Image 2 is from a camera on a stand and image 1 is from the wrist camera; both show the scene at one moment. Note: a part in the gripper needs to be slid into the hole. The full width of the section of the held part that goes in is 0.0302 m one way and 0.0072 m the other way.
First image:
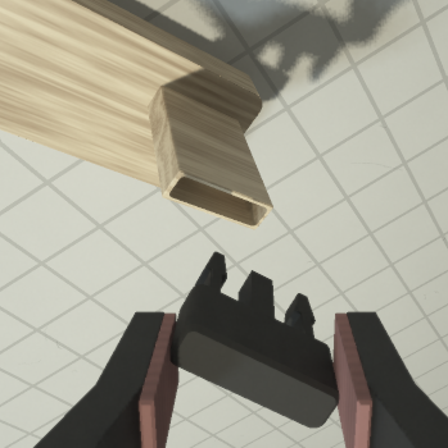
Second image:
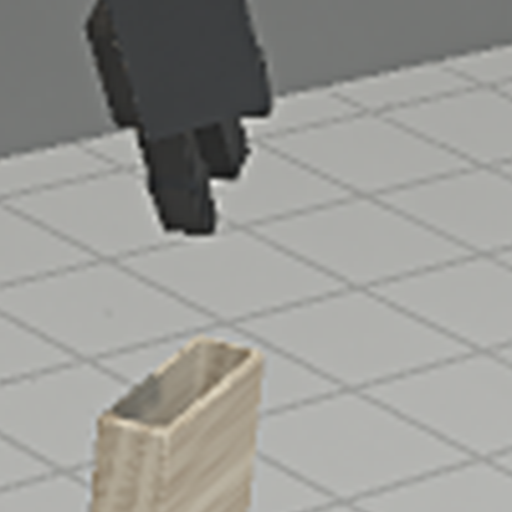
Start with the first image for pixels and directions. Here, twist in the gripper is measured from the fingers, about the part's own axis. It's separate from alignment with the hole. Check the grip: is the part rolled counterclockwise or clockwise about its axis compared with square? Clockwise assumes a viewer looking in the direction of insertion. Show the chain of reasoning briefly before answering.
Across its leading end, its midline runs from (208, 261) to (301, 308)
Square in the fingers, that would run from (202, 285) to (308, 285)
So it's rolled about 29° clockwise
=> Clockwise
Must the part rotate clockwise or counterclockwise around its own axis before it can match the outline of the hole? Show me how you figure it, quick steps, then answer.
Across its leading end, its midline runs from (208, 261) to (301, 308)
Matched to the hole, that would run from (210, 259) to (299, 310)
So it's rolled about 4° counterclockwise
=> Clockwise
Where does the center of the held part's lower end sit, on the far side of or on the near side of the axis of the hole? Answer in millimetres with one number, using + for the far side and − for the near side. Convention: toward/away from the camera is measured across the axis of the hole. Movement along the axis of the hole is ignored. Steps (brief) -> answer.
The first image: leading end at (255, 285), hole at (220, 202)
The second image: leading end at (219, 167), hole at (183, 383)
Let g be the gap along the axis, d the offset away from the first image's camera, and s the offset to the right in the first image
s ≈ 2.6 mm
In the first image it looks 22.8 mm out along the axis: 0.67 g + 0.75 d - 0.01 s = 22.8
In the second image it looks 2.2 mm across the axis (right is positive): 0.91 d - 0.41 s = 2.2
Solving: g = 30.1 mm, d = 3.6 mm
=> 3.6
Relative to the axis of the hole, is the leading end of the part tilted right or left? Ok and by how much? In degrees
Right, 9°
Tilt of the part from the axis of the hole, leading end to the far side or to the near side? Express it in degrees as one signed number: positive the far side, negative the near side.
23
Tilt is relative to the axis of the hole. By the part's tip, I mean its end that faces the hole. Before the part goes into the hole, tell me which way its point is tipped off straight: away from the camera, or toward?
Away
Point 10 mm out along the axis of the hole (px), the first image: (227, 225)
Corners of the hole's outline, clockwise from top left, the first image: (181, 175), (269, 208), (254, 227), (167, 196)
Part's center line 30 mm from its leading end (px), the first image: (255, 359)
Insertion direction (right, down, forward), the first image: [-0.24, -0.56, 0.79]
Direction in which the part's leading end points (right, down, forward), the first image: [0.00, -0.26, 0.97]
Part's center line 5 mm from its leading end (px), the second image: (211, 138)
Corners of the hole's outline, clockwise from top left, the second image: (108, 415), (201, 338), (254, 352), (163, 430)
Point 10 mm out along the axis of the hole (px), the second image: (189, 315)
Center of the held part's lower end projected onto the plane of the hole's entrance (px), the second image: (200, 373)
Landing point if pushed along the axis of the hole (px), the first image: (231, 208)
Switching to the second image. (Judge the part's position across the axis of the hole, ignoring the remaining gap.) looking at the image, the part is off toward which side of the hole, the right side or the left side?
the right side
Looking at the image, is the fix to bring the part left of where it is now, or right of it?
The fix is to bring it left.
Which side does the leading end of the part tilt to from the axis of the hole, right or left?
Right
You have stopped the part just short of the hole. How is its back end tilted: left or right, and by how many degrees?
Left, 17°
